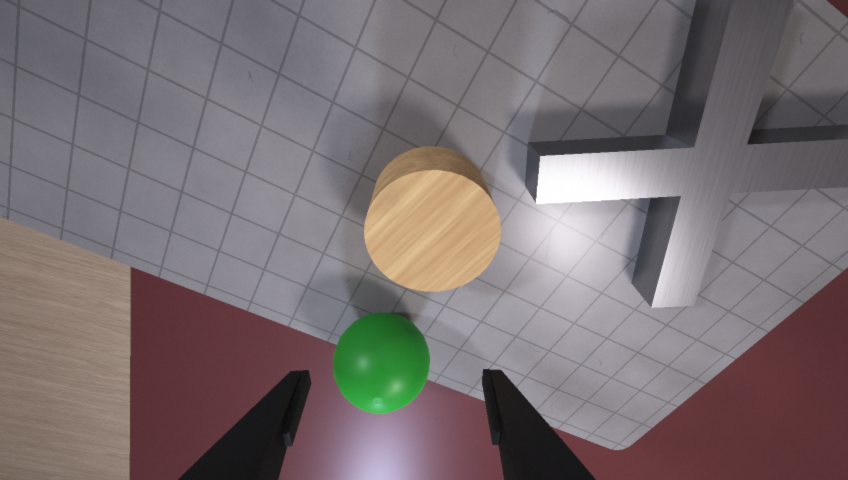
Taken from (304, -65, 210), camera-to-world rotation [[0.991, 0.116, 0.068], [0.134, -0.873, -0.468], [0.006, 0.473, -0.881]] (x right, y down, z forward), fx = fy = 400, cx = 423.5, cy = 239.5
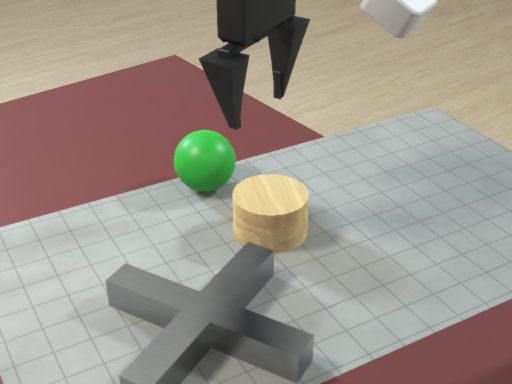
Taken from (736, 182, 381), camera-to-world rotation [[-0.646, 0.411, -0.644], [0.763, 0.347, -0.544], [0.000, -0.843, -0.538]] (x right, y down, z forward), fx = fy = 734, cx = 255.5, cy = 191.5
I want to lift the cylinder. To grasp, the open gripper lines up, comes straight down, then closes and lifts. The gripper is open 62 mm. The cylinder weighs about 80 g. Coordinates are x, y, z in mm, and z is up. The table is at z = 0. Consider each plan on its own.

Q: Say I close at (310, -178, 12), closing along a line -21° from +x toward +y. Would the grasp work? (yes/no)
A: no

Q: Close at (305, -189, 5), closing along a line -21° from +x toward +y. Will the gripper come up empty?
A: Yes.
